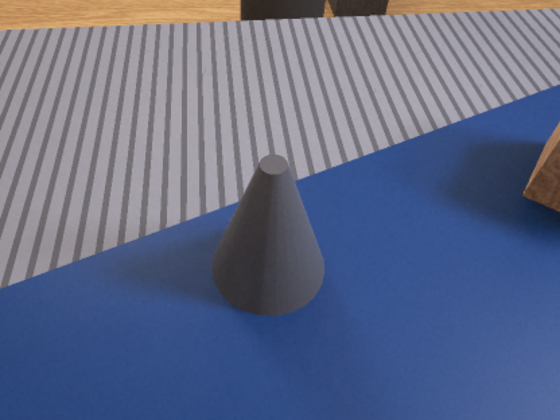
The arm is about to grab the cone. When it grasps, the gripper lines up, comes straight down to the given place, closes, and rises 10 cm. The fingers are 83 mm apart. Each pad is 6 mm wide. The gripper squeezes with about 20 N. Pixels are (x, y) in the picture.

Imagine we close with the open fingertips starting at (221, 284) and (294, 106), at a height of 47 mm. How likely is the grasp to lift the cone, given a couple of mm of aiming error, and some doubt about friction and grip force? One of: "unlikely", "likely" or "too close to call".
too close to call
